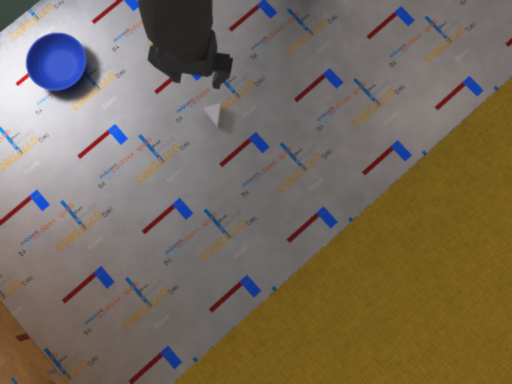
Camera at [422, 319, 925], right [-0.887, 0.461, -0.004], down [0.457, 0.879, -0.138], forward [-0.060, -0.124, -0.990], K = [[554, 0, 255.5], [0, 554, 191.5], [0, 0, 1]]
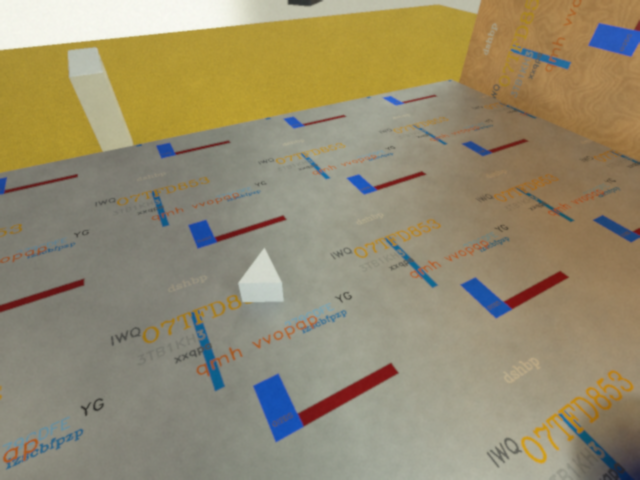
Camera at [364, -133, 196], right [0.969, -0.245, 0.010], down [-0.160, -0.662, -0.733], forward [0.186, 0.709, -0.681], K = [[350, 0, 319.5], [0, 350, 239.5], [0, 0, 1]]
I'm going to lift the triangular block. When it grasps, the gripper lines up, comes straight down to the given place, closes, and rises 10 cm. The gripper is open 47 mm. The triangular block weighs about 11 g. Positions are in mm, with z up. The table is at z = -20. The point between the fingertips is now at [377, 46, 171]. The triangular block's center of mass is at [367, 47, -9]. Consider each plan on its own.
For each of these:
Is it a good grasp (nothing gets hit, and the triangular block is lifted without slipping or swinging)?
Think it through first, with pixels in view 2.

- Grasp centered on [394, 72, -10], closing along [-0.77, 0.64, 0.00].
Open fingertips: [268, 244] and [318, 262]
Their height above the table: 10 mm
Way in: clear.
Between the pads: nothing. They close 8 mm to the side of it.
Answer: No.

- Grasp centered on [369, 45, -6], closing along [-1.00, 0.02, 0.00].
Open fingertips: [235, 284] and [297, 274]
Their height above the table: 14 mm
Way in: clear.
The fingers overlap it by 9 mm from their tips.
Width at the pads: 27 mm
Once gripped, the pads press on it about 25° from head-on.
Weight: about 11 g
Center of mass: [263, 280], 3 mm horizontally from the middle of where it's gripped
The pads can hold that.
Answer: Yes.

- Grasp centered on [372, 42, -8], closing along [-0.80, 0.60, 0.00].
Open fingertips: [244, 274] and [299, 292]
Their height above the table: 12 mm
Way in: clear.
The fingers overlap it by 10 mm from their tips.
Width at the pads: 27 mm
Once gripped, the pads press on it head-on.
Weight: about 11 g
Center of mass: [263, 280], 4 mm horizontally from the middle of where it's gripped
The pads can hold that.
Answer: Yes.
